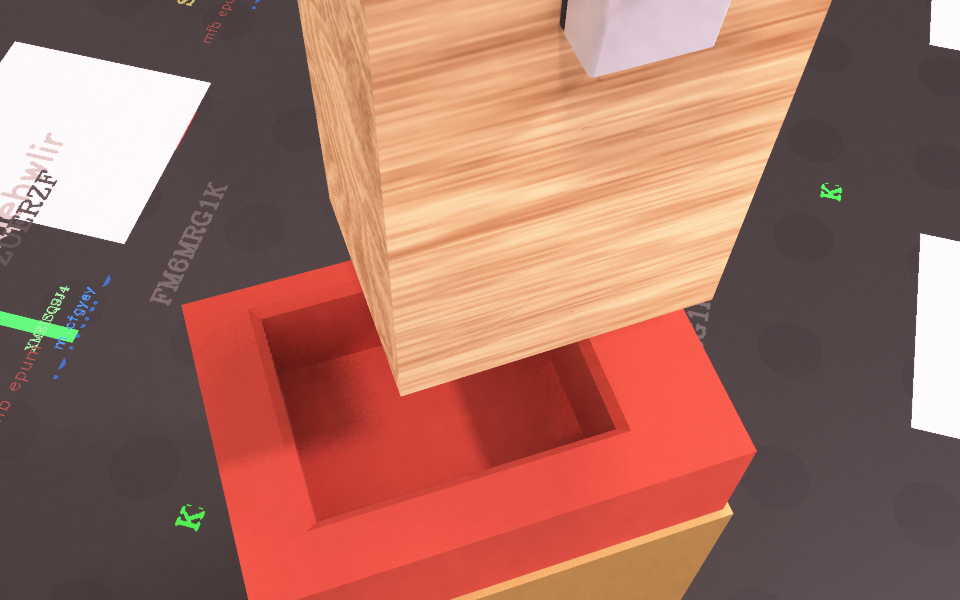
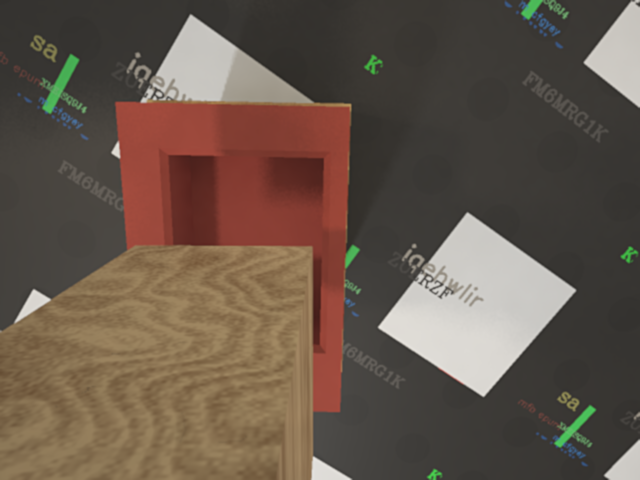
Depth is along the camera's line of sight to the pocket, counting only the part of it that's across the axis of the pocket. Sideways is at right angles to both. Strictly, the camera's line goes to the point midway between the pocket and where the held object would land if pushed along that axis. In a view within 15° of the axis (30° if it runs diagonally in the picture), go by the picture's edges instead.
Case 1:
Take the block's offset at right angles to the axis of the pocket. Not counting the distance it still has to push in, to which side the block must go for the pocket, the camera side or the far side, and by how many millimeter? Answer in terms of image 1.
To the camera side, 5.8 mm.
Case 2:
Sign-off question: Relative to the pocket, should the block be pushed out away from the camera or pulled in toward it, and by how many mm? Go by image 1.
In toward the camera, 5.8 mm
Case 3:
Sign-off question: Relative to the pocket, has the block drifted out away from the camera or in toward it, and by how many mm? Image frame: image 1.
Out away from the camera, 5.8 mm
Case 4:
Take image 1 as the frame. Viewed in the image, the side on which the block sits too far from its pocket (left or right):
Right
